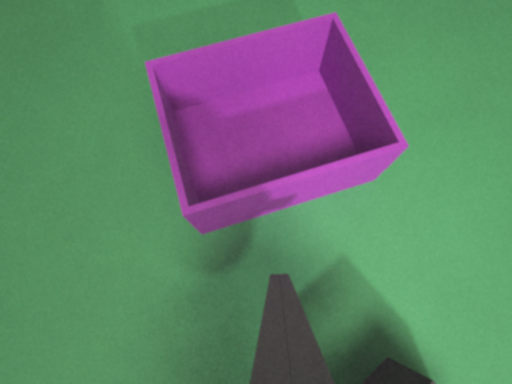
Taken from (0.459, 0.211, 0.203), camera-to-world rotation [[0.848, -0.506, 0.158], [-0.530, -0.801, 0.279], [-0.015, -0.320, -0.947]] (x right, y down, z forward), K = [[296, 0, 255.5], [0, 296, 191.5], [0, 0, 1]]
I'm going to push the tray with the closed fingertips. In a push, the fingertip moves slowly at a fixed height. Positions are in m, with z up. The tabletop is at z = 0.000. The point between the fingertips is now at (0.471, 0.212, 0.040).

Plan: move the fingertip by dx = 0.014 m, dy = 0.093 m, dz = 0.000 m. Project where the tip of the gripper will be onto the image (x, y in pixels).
(215, 133)

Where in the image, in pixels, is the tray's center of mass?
(267, 130)

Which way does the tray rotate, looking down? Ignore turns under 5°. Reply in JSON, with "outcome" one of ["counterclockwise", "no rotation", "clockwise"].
{"outcome": "clockwise"}
